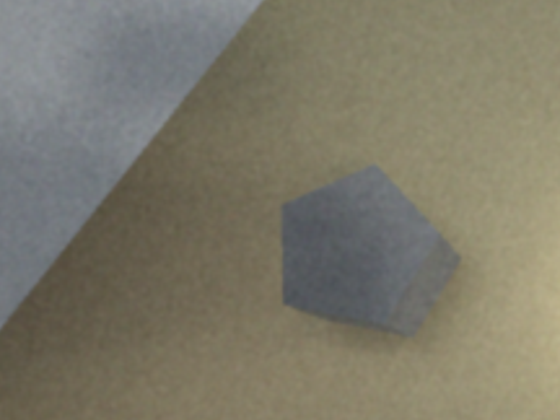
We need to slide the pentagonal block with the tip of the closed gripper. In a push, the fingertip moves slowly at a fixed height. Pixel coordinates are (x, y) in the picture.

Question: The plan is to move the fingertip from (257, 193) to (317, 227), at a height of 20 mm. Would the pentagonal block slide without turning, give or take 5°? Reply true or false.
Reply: true
